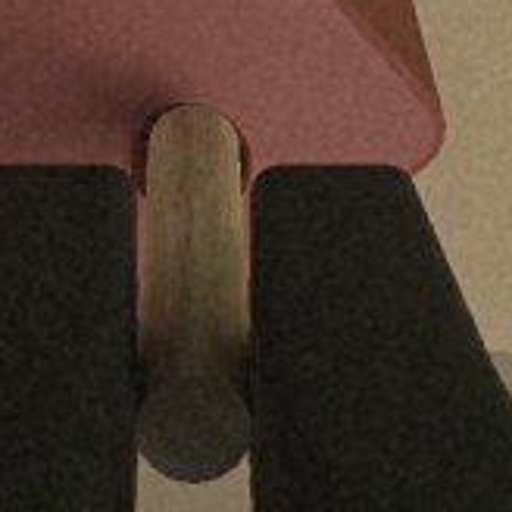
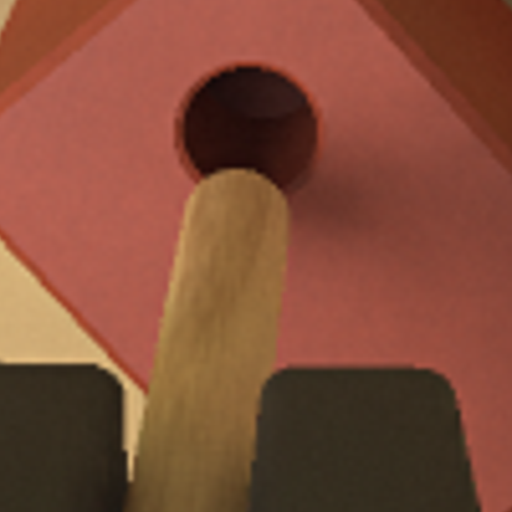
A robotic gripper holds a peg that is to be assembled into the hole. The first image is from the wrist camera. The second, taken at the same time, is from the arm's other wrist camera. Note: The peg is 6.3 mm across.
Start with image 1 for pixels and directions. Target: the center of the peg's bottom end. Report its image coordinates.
(193, 148)

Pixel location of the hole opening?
(187, 164)

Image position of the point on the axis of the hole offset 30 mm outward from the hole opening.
(186, 306)

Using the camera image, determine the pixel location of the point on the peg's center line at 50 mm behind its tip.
(193, 417)

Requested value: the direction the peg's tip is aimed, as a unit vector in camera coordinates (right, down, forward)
[0.00, -0.35, 0.94]

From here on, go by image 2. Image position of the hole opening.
(249, 134)

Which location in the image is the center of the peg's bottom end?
(237, 220)

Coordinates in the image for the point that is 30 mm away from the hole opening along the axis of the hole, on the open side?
(222, 306)

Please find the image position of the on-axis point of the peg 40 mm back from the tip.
(194, 491)

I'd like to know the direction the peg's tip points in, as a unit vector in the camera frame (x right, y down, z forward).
[0.05, -0.26, 0.96]

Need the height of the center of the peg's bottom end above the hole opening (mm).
7 mm

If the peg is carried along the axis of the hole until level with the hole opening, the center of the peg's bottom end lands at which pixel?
(242, 185)

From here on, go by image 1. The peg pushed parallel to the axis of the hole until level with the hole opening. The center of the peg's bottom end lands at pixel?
(193, 121)

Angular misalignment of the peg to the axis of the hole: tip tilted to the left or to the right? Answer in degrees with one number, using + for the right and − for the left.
0

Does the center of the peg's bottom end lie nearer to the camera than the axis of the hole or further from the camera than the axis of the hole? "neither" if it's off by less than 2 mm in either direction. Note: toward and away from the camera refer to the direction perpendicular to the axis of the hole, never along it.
Nearer

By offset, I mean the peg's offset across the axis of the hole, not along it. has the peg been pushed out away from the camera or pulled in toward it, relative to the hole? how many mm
pulled in toward the camera, 3 mm

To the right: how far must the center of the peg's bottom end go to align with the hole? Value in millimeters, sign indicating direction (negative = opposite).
0
